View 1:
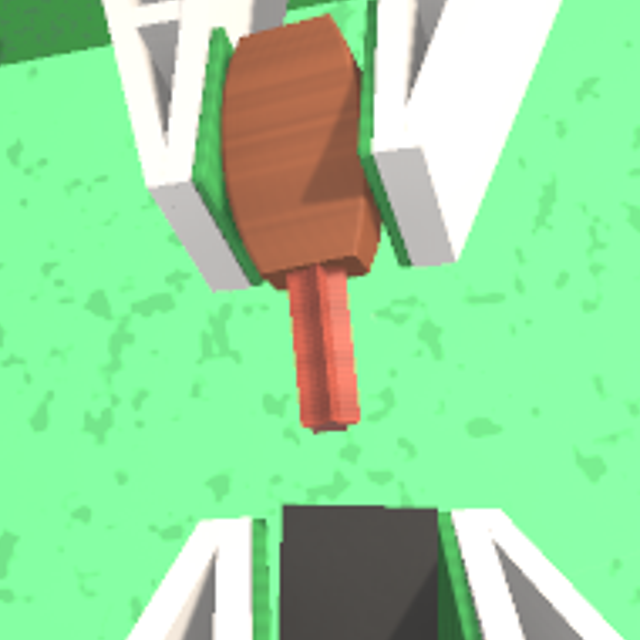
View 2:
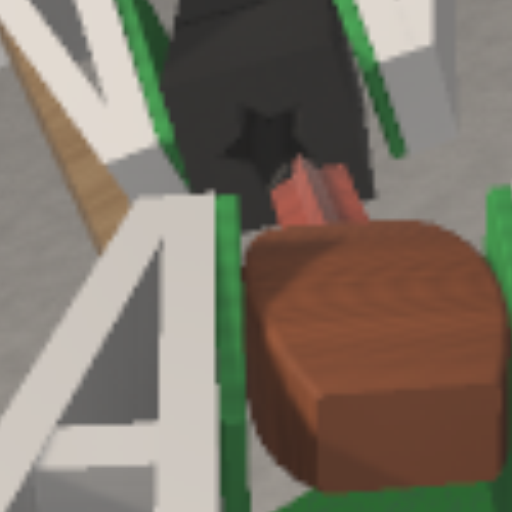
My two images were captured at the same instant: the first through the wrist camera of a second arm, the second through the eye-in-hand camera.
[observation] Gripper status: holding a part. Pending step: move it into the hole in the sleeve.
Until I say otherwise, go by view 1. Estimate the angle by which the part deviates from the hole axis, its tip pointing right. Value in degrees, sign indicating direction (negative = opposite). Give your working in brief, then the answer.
Tip at (330, 427)
30 mm back along its center line: (296, 82)
If it were straight, that would be at (339, 80)
The difference has a component of 43.2 px left
At about 11.86 px/mm, that's 43.2 / 11.86 = 3.6 mm
Its back end leans asin(3.6 / 30) = 7° that way, so its tip points right
Answer: 7

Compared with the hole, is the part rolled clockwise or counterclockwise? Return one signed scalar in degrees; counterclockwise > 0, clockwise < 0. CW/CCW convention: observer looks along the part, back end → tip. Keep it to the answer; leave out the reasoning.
-15
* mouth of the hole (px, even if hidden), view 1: (359, 517)
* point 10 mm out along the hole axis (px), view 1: (362, 393)
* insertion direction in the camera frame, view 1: [-0.03, 0.98, -0.17]
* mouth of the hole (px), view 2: (268, 144)
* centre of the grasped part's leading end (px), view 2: (310, 188)
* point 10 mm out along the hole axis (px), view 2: (267, 200)
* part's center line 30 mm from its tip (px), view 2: (393, 399)
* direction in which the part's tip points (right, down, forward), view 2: [-0.13, -0.33, 0.94]
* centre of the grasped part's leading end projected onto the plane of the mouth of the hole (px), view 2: (309, 147)
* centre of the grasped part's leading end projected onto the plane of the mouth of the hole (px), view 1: (328, 519)
